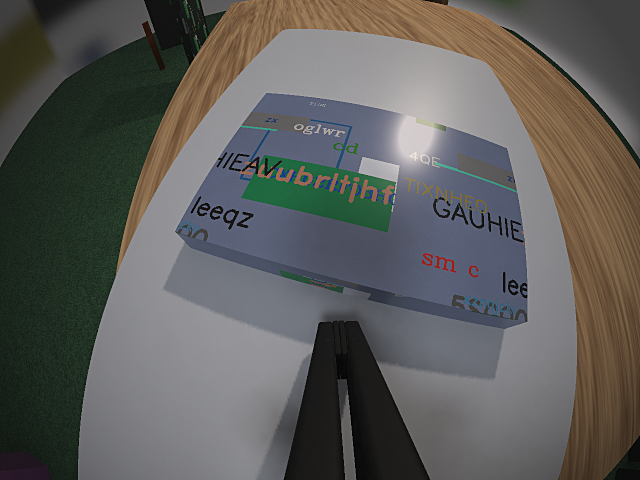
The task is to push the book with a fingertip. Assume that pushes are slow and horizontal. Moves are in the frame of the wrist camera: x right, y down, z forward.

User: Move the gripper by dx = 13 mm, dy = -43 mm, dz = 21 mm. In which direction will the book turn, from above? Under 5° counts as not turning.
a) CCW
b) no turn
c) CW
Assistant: b

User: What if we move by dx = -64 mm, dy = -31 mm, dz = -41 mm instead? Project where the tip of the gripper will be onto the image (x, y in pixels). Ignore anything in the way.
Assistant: [149, 276]
